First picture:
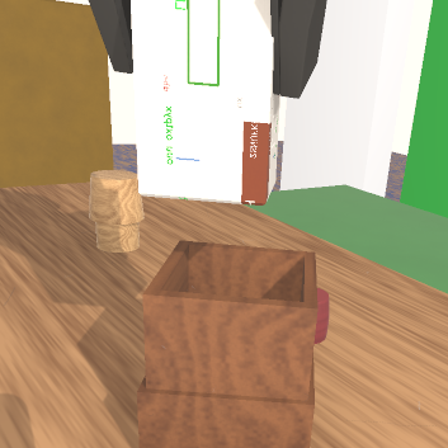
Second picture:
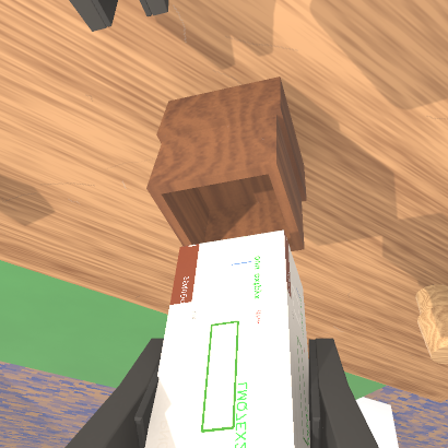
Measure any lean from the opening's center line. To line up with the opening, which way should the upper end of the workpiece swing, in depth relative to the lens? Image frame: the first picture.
Toward the lens
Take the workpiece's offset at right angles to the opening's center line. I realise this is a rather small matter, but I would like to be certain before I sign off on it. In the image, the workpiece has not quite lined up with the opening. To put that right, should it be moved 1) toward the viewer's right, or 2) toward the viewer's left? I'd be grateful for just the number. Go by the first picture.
1
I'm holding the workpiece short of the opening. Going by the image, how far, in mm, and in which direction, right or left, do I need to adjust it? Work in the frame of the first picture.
8.4 mm, right
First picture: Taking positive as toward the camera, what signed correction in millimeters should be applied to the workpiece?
-2.6 mm
